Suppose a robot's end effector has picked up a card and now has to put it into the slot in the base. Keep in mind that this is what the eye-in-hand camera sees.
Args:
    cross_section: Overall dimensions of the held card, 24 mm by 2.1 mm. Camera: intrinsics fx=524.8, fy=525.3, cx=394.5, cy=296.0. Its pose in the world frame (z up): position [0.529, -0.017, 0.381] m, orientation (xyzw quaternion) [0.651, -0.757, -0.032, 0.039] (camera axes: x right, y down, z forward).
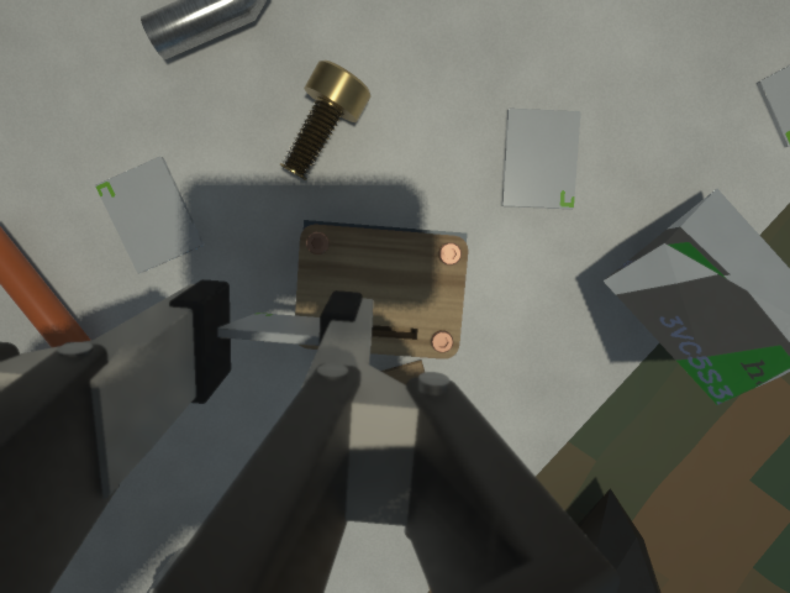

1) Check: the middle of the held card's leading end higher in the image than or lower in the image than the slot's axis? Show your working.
Leading end at (299, 319), slot at (375, 331)
Gap along the axis ≈ 8.7 mm
Pushed straight in, it lands at (304, 315)
Its miss has a component of 15.9 px toward the top of the picture
Scale that way ≈ 3.3 px/mm
Offset = 15.9 / 3.3 = 4.8 mm
=> higher
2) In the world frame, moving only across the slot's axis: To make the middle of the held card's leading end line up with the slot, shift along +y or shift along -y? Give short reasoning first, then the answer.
Move right ≈ 21.2 mm, along [-0.15, -0.99, 0.00]
Move toward the bottom of the picture ≈ 4.8 mm, along [-0.99, 0.15, 0.00]
y: 21.2 × -0.99 + 4.8 × 0.15 = -20.3 mm
=> -y
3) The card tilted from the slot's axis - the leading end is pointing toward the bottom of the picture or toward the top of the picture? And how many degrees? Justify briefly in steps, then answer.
Leading end at (299, 319)
30 mm back along its center line: (272, 335)
If it were straight, that would be at (278, 338)
The difference has a component of 2.7 px toward the top of the picture
At about 4.37 px/mm, that's 2.7 / 4.37 = 0.6 mm
Its tail end leans asin(0.6 / 30) = 1° that way, so its leading end points toward the bottom of the picture
=> down, 1°
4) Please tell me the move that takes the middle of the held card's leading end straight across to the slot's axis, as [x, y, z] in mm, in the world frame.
[-7.9, -20.3, 0.0]
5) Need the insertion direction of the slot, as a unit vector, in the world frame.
[0.00, 0.00, -1.00]
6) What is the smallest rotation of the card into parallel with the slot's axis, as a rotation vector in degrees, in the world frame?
[2, -2, 0]
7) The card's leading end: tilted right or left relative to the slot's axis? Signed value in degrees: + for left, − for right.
-2
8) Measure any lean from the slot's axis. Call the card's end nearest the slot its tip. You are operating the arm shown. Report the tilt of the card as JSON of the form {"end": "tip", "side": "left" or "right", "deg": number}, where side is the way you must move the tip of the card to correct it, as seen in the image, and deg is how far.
{"end": "tip", "side": "left", "deg": 2}
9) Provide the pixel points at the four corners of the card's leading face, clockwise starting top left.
(257, 312), (342, 319), (341, 326), (257, 319)
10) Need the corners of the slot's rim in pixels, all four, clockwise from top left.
(333, 322), (417, 328), (416, 339), (333, 333)
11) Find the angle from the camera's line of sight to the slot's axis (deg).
10°
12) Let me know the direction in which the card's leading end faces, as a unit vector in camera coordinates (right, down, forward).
[0.02, -0.08, 1.00]
